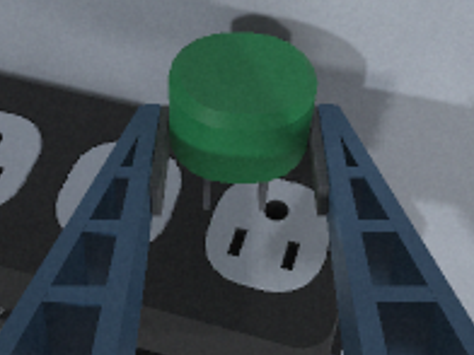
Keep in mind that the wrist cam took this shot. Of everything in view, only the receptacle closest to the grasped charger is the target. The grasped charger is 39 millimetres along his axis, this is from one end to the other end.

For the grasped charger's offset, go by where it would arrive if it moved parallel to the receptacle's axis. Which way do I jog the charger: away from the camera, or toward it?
toward
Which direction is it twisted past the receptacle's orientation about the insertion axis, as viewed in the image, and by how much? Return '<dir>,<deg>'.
counterclockwise,17
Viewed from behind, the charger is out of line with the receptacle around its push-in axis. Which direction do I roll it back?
Clockwise
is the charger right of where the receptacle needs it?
no
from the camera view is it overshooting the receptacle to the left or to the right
to the left
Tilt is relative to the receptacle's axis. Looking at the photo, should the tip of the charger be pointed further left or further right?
It should be pointed further right.
